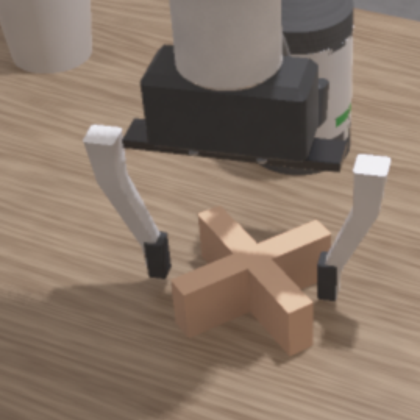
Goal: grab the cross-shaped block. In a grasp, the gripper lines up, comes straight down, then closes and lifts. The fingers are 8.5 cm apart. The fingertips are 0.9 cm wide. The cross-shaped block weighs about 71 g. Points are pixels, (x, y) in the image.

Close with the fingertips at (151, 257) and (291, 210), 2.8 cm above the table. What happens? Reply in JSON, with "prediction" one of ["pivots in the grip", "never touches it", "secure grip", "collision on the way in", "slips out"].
{"prediction": "secure grip"}
